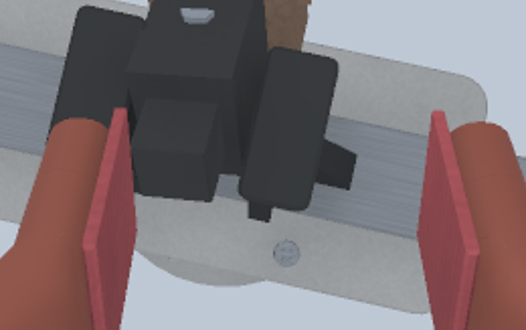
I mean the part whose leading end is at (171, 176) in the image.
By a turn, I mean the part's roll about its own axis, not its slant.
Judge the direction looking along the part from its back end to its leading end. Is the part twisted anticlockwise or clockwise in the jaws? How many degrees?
clockwise, 12 degrees
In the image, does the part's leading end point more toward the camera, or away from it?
toward
